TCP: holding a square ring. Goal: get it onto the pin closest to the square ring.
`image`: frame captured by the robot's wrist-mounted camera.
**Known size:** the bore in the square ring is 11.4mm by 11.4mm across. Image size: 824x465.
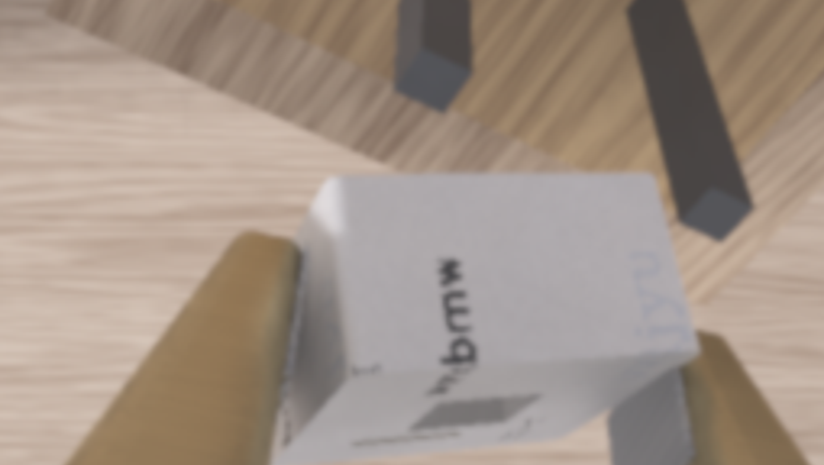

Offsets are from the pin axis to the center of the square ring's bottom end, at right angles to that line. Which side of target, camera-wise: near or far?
Far.

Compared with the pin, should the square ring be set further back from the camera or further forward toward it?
Further forward

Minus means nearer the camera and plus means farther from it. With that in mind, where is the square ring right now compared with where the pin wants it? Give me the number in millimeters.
+3.0 mm

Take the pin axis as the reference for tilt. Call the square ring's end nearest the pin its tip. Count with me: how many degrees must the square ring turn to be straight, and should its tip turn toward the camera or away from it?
27 degrees, away from the camera.

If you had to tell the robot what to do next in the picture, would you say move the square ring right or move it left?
I'd say move it left.

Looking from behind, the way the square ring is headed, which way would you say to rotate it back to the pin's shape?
Clockwise.

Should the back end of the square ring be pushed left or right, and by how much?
Left, 9°

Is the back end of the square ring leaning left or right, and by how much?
Right, 9°

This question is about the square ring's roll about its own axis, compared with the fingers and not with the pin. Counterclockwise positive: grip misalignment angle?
-4°

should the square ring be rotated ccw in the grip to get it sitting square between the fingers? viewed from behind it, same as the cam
yes
